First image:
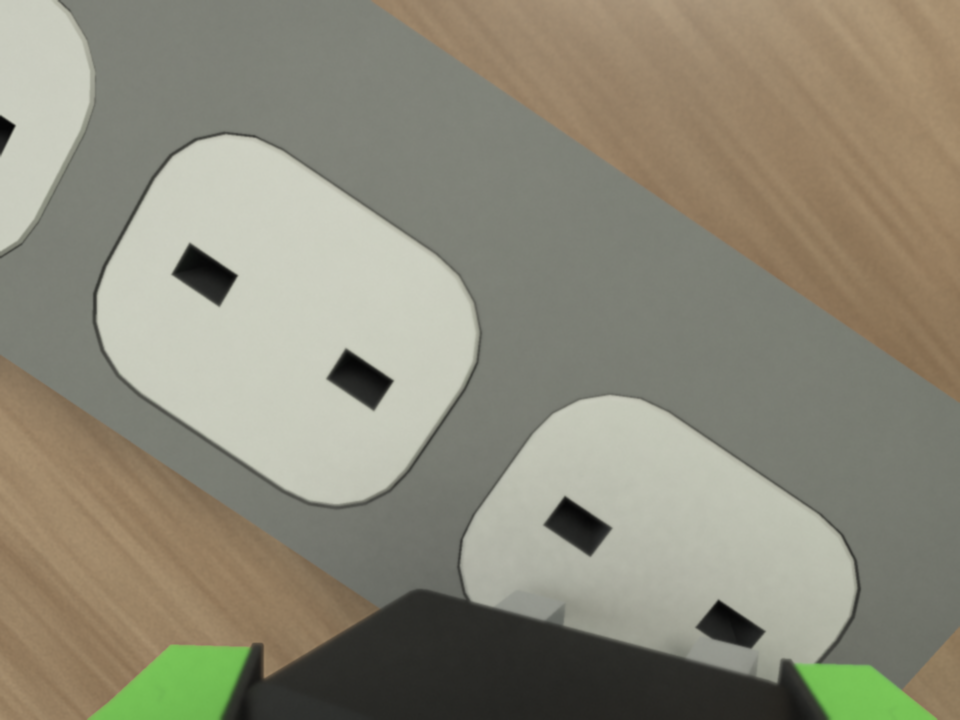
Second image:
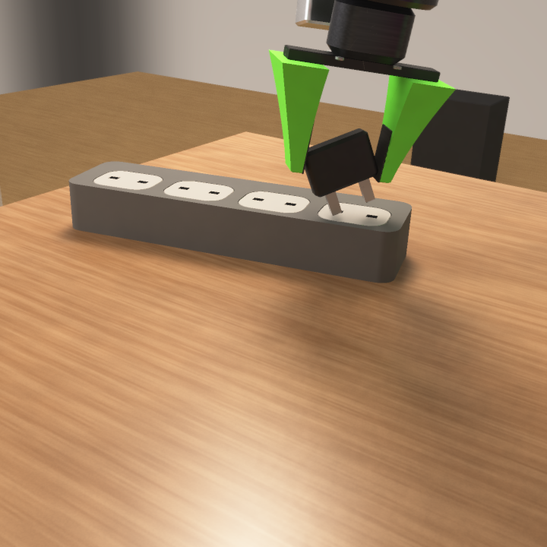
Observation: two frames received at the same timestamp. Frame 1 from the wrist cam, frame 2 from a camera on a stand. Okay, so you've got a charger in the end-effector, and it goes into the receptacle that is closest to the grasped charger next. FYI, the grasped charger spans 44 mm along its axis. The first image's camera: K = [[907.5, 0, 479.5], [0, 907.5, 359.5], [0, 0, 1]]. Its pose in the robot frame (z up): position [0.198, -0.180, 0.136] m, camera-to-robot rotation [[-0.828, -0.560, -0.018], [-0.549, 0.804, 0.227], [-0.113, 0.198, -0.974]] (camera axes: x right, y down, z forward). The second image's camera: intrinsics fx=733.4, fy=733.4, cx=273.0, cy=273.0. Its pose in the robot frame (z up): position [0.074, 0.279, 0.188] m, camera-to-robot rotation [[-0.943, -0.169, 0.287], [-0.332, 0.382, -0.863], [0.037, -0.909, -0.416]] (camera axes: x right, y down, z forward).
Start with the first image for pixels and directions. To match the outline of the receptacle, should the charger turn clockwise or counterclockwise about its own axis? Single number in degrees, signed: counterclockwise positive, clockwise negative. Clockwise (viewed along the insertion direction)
-31

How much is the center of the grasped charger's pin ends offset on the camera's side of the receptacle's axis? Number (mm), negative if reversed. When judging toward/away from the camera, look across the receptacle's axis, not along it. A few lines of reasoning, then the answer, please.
The first image: leading end at [630, 633], receptacle at [654, 578]
The second image: leading end at [353, 207], receptacle at [354, 213]
Let g be the gap along the axis, d the offset away from the first image's camera, and s the offset to the right in the first image
s ≈ -3.6 mm
In the first image it looks 5.7 mm out along the axis: 0.42 g + 0.91 d + 0.03 s = 5.7
In the second image it looks 4.0 mm out along the axis: 0.94 g - 0.29 d + 0.17 s = 4.0
Solving: g = 6.0 mm, d = 3.6 mm
Answer: -3.6

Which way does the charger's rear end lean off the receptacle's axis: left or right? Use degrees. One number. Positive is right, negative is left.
-19

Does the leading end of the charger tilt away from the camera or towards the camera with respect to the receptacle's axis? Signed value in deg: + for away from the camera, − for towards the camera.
9

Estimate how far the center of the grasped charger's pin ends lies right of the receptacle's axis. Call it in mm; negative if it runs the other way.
-3.6

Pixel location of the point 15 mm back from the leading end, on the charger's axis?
[585, 687]

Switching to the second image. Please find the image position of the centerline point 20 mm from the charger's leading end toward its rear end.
[343, 177]

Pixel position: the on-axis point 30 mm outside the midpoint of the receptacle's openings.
[358, 167]

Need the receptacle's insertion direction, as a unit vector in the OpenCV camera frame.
[-0.04, 0.91, 0.42]

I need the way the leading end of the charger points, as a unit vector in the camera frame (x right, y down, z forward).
[0.32, 0.87, 0.38]

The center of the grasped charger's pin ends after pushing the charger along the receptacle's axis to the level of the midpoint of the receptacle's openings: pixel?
[352, 216]

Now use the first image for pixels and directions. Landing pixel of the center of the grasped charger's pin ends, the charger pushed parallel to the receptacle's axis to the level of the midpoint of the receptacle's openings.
[627, 609]
